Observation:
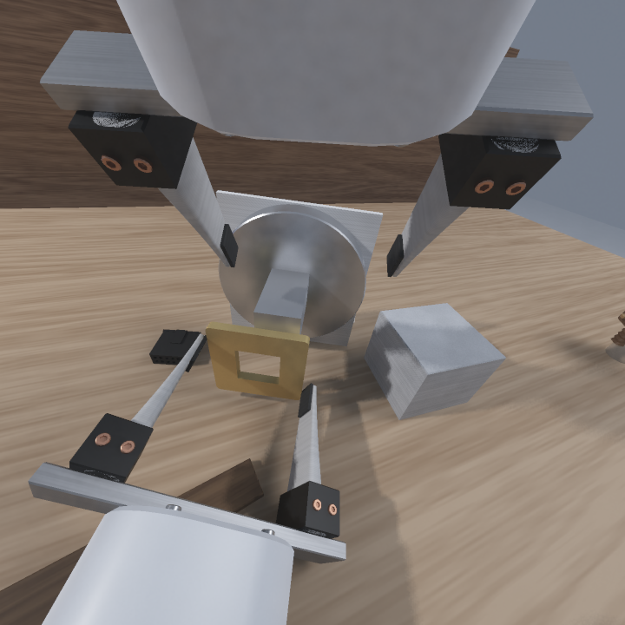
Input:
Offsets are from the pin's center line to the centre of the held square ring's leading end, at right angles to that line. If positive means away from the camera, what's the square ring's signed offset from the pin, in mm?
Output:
+28.1 mm
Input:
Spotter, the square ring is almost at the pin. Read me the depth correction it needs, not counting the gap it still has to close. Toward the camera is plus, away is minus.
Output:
+28.1 mm
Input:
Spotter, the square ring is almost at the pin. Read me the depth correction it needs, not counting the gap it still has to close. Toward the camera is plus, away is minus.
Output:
+28.1 mm
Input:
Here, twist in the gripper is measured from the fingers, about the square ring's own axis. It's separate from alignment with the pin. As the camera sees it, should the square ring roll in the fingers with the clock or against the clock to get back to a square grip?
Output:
with the clock
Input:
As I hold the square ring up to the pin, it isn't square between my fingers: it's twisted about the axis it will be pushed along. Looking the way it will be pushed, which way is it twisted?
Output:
Counterclockwise
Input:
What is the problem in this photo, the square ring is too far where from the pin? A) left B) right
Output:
A
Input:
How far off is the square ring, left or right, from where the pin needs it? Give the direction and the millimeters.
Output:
4.5 mm left
